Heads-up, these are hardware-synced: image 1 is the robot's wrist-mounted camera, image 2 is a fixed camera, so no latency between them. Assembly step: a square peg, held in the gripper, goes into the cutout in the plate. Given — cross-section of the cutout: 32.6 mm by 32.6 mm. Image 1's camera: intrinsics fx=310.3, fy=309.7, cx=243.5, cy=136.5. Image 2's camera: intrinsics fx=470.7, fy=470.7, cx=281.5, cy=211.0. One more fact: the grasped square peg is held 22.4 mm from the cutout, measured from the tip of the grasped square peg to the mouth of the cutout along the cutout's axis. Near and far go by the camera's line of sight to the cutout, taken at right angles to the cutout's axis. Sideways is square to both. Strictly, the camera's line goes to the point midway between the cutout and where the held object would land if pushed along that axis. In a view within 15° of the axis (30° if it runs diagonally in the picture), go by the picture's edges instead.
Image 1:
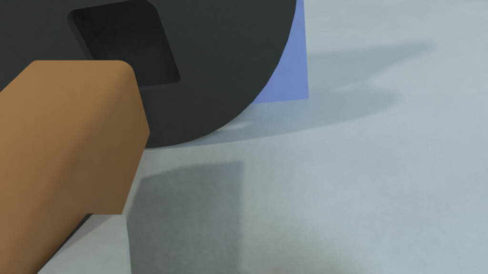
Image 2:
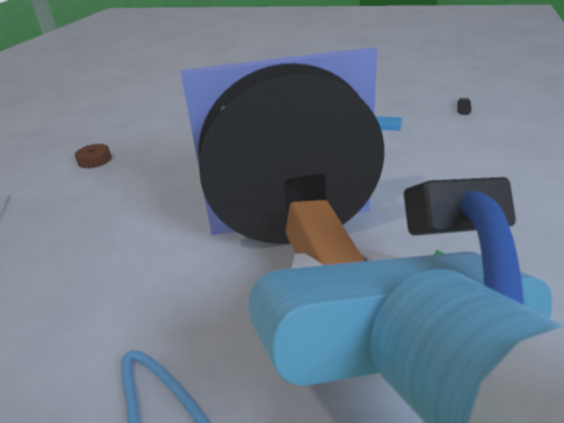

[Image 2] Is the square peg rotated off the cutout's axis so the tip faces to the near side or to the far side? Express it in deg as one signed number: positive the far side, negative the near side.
-3

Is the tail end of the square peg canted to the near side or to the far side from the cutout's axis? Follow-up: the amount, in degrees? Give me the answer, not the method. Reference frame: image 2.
Far side, 3°

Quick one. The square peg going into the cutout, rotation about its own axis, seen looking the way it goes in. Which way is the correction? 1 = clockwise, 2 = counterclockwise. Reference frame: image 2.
2

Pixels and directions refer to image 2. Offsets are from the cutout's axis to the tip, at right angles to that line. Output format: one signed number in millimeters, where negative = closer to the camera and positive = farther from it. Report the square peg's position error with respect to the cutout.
4.7

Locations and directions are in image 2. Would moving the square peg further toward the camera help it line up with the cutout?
Yes

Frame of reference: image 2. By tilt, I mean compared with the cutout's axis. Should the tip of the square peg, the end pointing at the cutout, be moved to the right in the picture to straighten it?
Yes

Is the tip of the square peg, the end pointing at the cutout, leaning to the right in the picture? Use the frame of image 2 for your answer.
No

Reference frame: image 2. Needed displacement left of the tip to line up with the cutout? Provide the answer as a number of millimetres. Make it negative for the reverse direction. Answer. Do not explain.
-5.7

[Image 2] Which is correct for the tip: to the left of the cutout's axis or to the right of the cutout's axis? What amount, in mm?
Left, 5.7 mm

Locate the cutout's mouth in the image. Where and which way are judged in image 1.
(126,51)

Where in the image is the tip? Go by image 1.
(94,103)

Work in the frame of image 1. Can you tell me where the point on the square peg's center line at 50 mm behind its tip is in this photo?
(2,254)

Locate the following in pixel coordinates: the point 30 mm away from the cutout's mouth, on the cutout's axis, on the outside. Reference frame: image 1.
(85,99)

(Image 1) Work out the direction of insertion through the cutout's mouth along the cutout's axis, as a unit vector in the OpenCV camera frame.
[0.10, -0.66, 0.75]

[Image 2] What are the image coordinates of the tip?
(306,218)

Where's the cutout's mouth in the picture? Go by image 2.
(305,194)

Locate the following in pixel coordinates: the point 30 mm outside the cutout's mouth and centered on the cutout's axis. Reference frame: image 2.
(314,216)

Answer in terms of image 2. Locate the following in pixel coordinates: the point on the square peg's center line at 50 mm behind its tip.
(330,261)

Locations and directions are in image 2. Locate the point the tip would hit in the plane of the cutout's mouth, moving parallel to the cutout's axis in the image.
(300,201)

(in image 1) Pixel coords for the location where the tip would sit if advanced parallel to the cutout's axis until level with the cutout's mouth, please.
(122,68)
